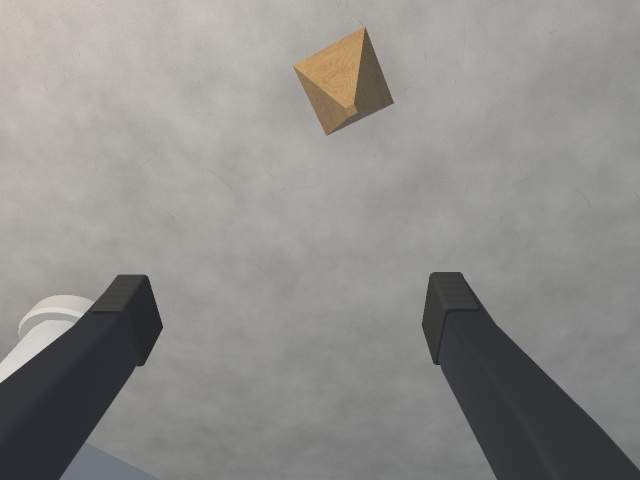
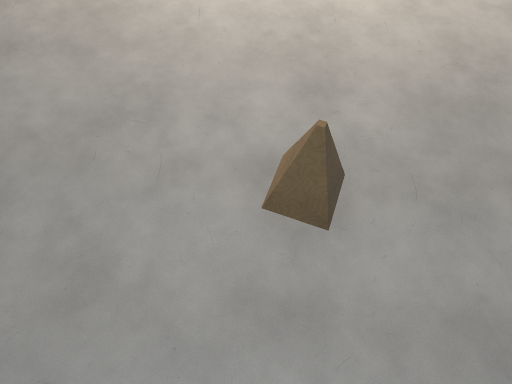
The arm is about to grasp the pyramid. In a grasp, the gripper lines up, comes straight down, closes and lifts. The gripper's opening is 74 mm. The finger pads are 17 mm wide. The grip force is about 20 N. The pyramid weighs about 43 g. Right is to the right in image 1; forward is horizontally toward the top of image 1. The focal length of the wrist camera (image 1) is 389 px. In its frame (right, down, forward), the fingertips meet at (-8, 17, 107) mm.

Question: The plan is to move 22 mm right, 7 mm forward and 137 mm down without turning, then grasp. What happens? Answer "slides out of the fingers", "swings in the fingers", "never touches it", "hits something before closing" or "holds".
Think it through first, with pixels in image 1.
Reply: Open fingertips: (281, 136) and (412, 135)
Their height above the table: 54 mm
Way in: clear.
The fingers overlap it by 2 mm from their tips.
They meet a corner or a slope.
That's too steep for friction to hold.
Answer: slides out of the fingers
